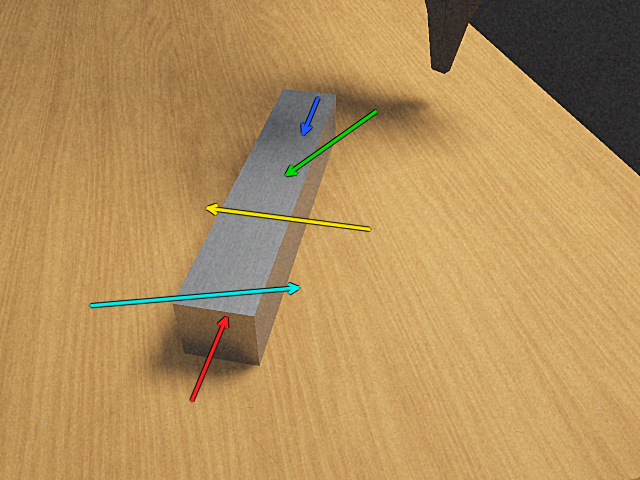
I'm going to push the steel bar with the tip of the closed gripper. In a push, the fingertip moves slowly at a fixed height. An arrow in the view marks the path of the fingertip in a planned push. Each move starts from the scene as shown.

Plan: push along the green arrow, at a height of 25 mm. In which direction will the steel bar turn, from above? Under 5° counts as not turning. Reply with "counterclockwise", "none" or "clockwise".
counterclockwise

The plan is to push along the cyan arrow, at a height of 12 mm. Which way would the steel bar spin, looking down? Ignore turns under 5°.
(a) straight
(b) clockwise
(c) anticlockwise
c
